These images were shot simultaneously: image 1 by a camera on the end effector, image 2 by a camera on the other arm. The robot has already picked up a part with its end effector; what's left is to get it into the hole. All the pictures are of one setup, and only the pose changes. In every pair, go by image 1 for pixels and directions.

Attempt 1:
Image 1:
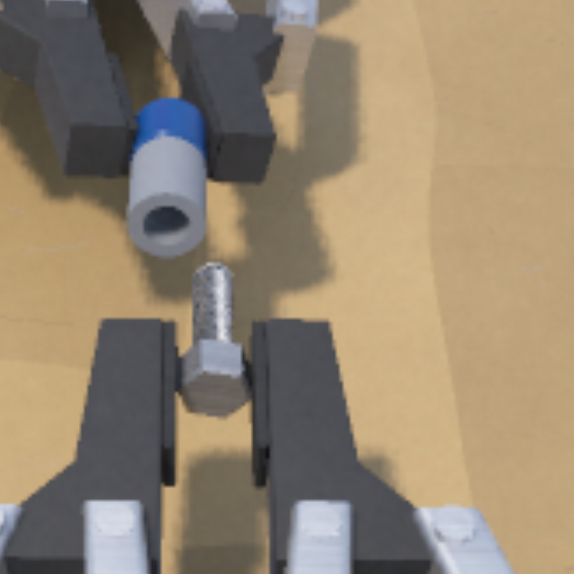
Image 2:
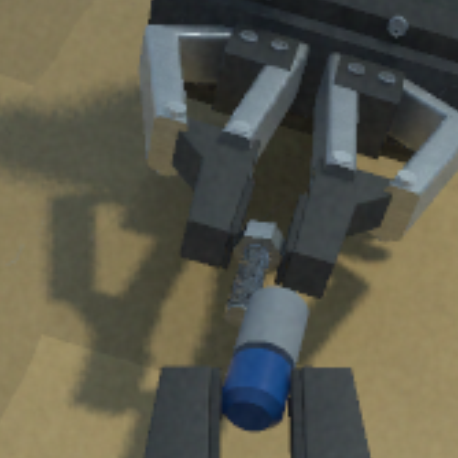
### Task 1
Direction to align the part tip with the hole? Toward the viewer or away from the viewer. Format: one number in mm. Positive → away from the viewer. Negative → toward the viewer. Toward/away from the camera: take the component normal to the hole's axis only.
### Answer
-8
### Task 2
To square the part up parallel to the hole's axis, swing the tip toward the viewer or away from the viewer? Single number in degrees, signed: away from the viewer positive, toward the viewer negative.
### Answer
0
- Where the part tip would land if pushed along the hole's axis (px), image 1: [212, 266]

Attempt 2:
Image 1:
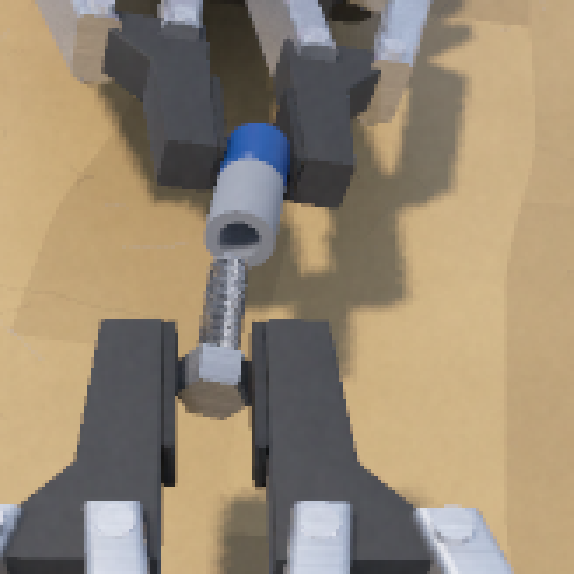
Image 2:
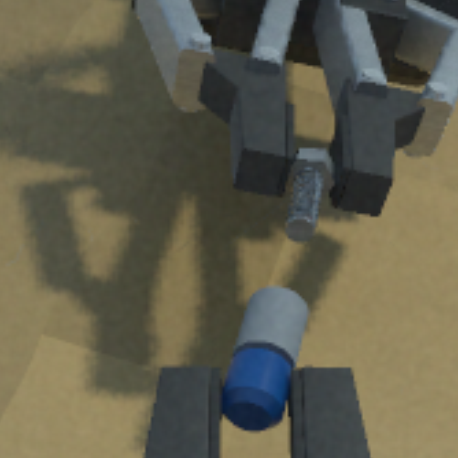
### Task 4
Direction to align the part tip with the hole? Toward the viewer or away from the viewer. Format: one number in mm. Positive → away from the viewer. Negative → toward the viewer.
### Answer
7
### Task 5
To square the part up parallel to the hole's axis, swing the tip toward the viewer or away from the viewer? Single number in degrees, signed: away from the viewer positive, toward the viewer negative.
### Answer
7
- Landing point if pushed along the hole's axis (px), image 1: [242, 205]

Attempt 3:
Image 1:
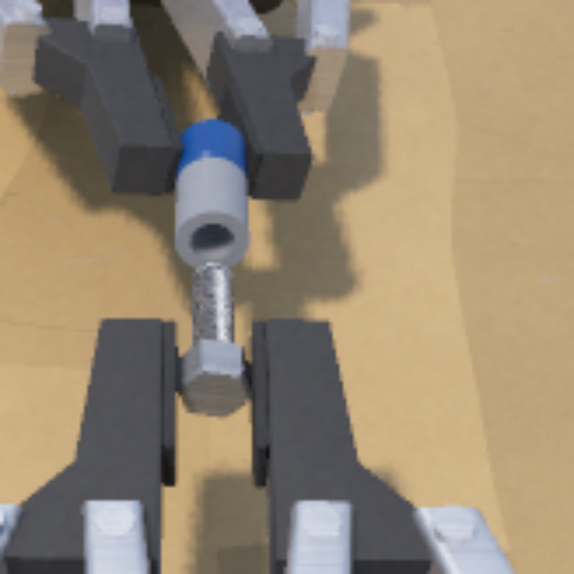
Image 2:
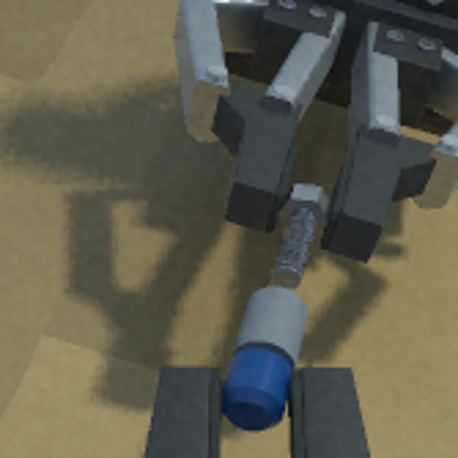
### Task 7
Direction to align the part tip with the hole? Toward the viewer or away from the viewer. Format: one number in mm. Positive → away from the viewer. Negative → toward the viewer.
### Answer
0
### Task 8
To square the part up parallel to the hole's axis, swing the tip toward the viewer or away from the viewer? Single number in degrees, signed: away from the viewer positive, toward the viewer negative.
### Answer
0
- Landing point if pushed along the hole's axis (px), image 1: [212, 242]

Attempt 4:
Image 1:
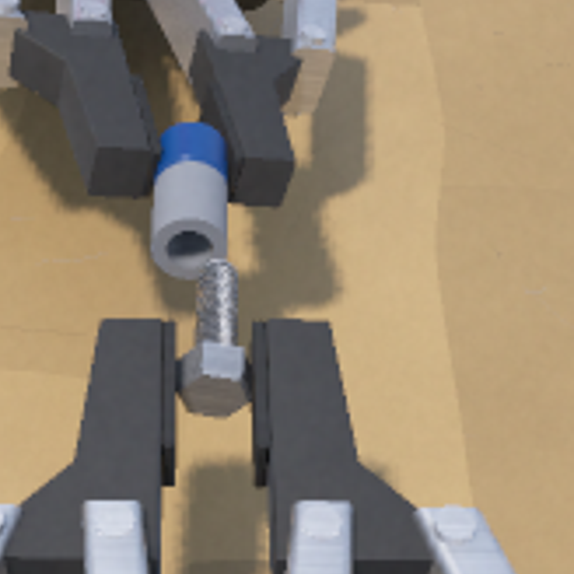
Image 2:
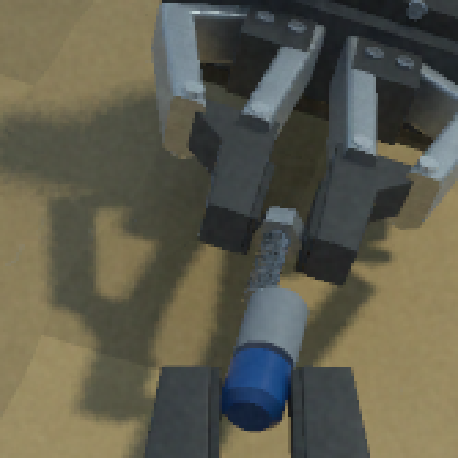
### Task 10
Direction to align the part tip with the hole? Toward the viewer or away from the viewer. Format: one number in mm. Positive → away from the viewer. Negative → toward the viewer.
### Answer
-2
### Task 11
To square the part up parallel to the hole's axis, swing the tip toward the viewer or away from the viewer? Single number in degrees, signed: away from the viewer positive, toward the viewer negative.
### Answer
3
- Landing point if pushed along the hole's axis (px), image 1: [217, 261]
